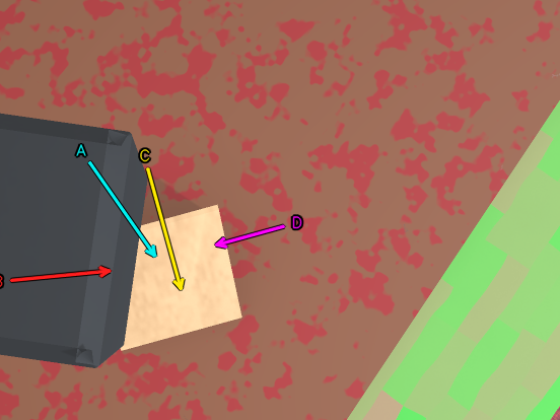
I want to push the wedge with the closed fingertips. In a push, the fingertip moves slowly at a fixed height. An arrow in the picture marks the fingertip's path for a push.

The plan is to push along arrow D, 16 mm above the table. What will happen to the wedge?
It slides along with almost no turn.
